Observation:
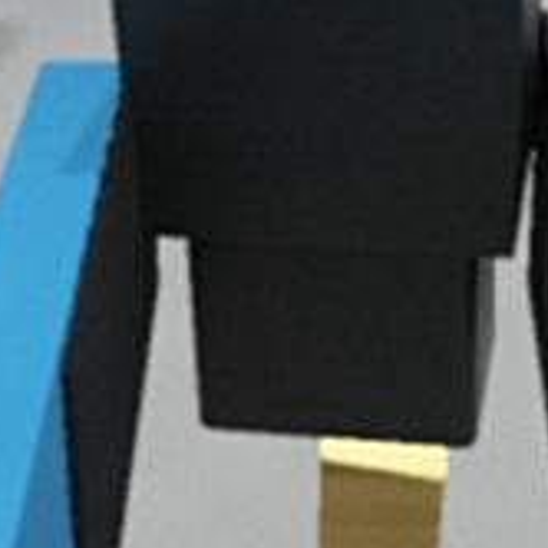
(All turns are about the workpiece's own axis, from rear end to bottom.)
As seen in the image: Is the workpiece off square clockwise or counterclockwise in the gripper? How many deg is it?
Clockwise, 9°
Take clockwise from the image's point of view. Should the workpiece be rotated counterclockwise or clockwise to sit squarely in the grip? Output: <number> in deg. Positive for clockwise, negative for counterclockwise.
-9
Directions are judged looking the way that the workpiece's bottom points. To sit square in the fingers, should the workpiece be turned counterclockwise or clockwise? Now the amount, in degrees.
Counterclockwise, 9°
